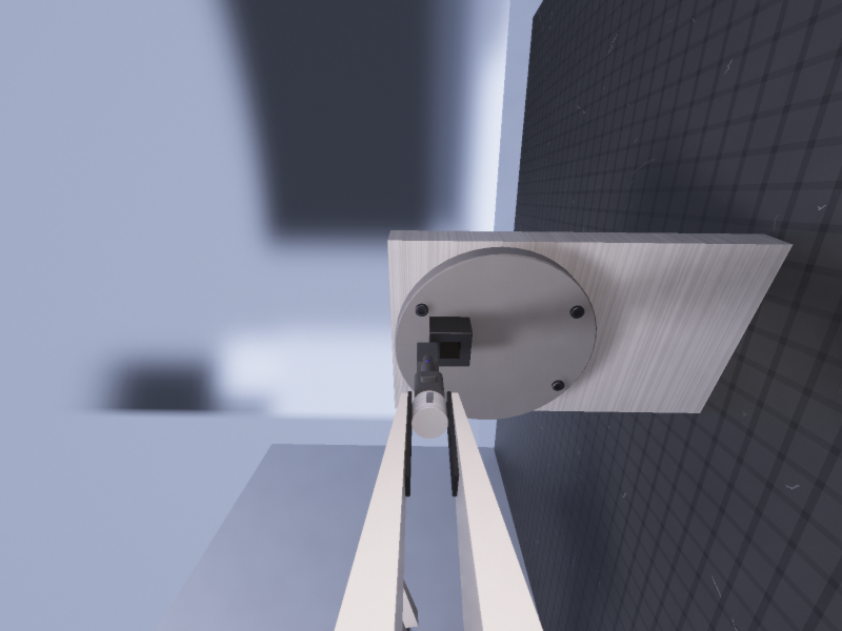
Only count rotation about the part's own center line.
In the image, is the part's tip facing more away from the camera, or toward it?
Away
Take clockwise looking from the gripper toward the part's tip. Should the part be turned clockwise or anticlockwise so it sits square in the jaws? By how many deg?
0°
